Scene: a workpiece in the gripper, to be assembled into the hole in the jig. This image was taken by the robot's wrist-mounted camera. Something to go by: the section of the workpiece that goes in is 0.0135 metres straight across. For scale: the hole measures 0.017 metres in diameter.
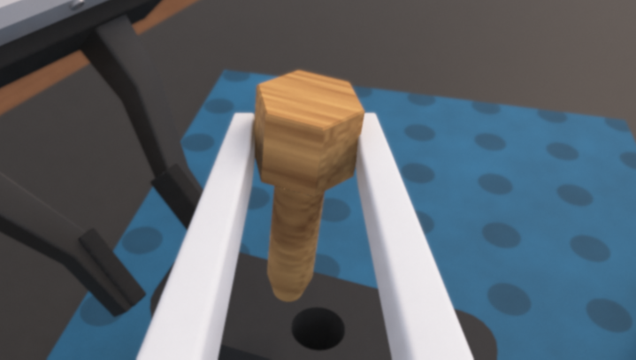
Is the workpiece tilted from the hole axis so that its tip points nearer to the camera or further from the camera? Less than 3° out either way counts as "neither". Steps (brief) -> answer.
Tip at [287, 290]
50 mm back along its center line: [303, 157]
If it were straight, that would be at [293, 155]
The difference has a component of 1.8 px nearer to the camera
At about 2.26 px/mm, that's 1.8 / 2.26 = 0.8 mm
Its top leans asin(0.8 / 50) = 1° that way, so its tip points further from the camera
So: neither
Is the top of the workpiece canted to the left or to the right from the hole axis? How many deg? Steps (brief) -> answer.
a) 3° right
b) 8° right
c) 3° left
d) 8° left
Tip at [287, 290]
50 mm back along its center line: [303, 157]
If it were straight, that would be at [293, 155]
The difference has a component of 9.6 px to the right
At about 3.91 px/mm, that's 9.6 / 3.91 = 2.5 mm
Its top leans asin(2.5 / 50) = 3° that way, so its tip points to the left
So: a
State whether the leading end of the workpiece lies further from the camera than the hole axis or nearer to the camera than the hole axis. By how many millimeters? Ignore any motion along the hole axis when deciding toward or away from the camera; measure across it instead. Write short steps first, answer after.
Tip at [287, 290], hole at [318, 328]
Gap along the axis ≈ 14.6 mm
Pushed straight in, it lands at [286, 322]
Its miss has a component of 3.5 px further from the camera
Scale that way ≈ 2.54 px/mm
Offset = 3.5 / 2.54 = 1.4 mm
So: 1.4 mm further
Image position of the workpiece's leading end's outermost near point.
[286, 301]
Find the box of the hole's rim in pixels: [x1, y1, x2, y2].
[291, 307, 344, 350]
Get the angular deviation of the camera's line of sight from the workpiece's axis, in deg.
42
